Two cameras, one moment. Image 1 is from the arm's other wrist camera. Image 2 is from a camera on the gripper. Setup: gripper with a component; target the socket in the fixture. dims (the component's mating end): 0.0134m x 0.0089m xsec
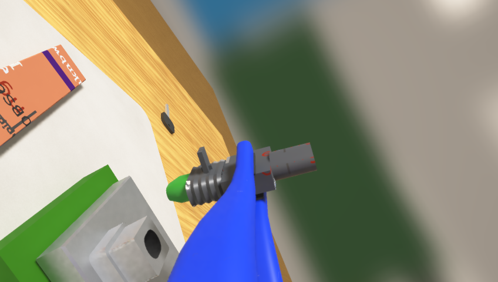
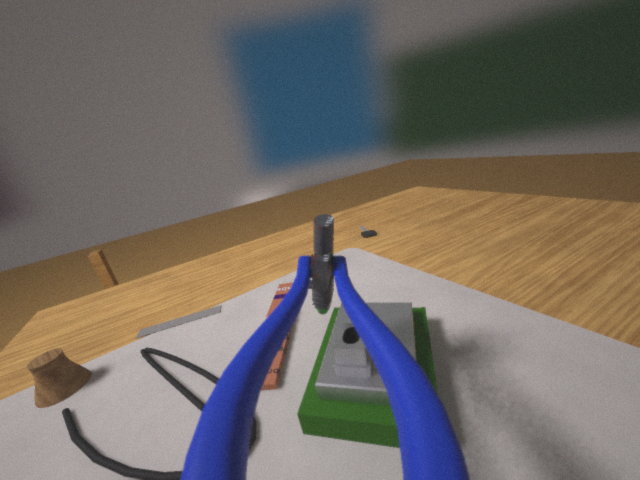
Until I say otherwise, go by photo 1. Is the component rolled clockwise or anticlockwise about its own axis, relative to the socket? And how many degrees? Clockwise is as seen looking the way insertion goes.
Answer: 5° anticlockwise

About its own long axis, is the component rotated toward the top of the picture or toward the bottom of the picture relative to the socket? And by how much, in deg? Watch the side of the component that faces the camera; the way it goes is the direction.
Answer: 5° down

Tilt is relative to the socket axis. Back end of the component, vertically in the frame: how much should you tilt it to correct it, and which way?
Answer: 13°, up

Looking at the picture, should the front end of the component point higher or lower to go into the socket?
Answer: lower

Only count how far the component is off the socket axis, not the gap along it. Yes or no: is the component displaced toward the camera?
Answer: Yes

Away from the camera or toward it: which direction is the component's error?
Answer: Toward the camera.

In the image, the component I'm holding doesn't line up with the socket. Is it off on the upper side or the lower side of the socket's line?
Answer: upper

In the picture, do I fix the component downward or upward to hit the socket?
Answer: Fix it downward in the picture.

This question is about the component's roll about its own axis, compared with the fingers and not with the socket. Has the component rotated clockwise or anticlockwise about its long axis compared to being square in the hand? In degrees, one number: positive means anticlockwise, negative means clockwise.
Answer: -9

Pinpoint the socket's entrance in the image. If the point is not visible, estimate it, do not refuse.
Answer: [153, 243]

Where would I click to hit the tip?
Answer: [170, 191]

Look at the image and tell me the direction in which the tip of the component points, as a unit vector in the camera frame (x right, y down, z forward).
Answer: [-0.96, 0.25, 0.13]

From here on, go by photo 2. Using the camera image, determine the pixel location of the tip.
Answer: [323, 309]

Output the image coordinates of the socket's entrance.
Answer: [351, 335]

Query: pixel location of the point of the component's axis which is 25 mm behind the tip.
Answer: [323, 274]

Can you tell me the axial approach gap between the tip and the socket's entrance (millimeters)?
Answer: 16

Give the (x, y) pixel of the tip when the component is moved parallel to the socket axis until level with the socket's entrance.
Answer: [327, 331]

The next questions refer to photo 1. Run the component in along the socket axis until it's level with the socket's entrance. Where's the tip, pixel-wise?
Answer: [134, 210]
